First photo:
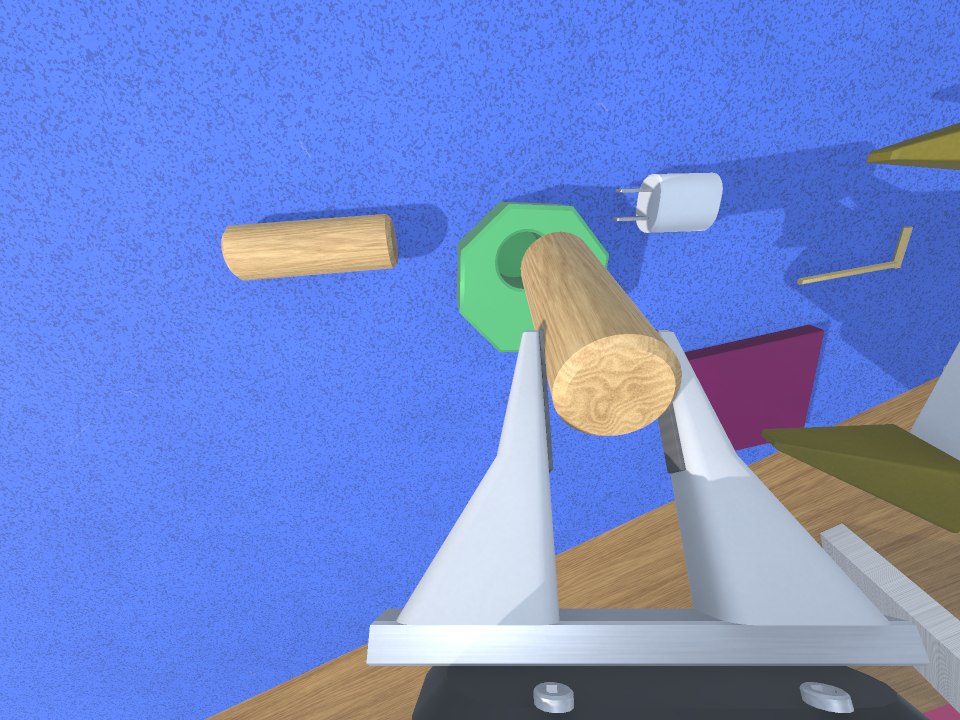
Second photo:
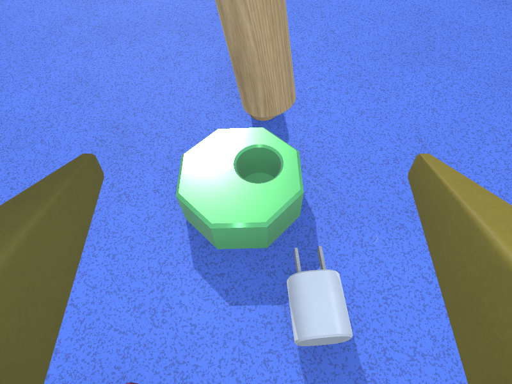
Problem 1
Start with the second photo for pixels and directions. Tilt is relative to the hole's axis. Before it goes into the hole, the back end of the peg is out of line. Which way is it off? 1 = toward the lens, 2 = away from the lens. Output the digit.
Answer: 2
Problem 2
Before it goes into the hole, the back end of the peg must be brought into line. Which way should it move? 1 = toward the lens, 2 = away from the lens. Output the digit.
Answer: 1
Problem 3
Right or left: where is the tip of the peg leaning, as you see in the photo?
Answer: right
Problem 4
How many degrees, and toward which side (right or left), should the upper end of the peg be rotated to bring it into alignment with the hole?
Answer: 8.7° to the right
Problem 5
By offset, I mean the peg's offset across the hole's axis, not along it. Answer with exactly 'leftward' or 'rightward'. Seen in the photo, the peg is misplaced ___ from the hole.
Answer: rightward
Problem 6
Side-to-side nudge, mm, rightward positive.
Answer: -6.2 mm
